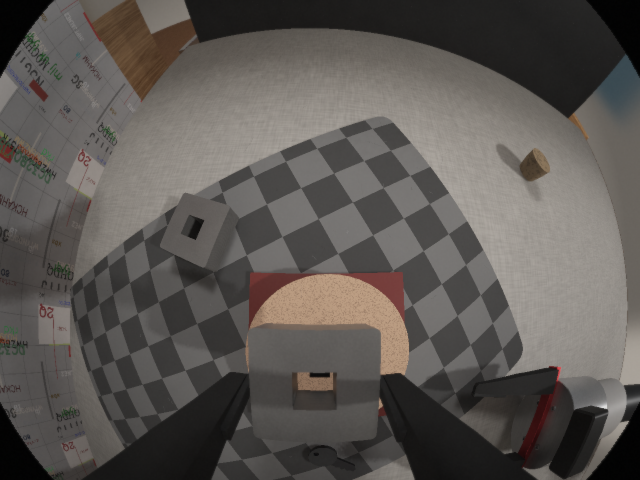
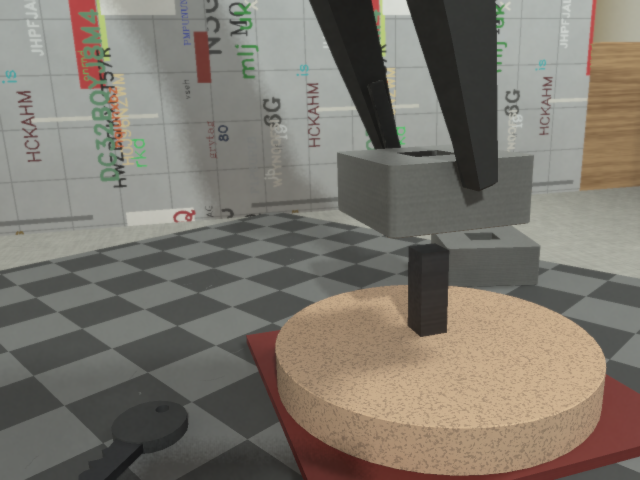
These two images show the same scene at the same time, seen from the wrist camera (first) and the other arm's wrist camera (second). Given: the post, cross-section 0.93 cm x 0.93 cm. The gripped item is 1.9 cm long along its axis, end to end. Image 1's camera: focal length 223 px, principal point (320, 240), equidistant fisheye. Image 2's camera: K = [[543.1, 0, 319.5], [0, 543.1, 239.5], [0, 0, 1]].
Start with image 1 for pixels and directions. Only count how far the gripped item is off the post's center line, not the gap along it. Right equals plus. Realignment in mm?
2 mm
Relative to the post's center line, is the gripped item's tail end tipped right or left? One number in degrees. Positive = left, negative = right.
0
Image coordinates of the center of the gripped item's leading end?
(315, 374)
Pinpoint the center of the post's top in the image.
(319, 368)
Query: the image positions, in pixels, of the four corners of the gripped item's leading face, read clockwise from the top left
(262, 322), (368, 322), (366, 416), (265, 415)
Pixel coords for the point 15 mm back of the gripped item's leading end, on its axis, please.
(314, 387)
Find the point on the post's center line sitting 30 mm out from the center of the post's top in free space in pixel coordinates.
(319, 392)
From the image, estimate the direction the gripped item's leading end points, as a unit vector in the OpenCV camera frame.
[0.00, 0.27, 0.96]
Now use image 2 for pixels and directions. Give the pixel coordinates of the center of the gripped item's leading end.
(426, 215)
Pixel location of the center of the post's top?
(428, 248)
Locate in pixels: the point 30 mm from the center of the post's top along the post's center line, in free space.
(430, 152)
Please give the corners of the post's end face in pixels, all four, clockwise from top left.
(408, 246), (434, 243), (449, 250), (422, 253)
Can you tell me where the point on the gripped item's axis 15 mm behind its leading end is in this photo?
(427, 167)
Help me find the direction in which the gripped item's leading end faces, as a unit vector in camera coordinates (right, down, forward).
[0.03, 0.97, 0.25]
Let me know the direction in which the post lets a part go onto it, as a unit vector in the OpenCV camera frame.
[0.03, 0.97, 0.25]
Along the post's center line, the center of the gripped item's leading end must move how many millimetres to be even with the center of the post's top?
10 mm
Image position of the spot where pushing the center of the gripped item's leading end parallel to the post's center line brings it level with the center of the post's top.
(425, 246)
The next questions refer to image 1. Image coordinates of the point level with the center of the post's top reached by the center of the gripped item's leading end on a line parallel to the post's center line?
(315, 368)
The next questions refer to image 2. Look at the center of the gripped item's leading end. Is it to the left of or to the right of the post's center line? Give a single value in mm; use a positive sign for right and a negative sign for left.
-1
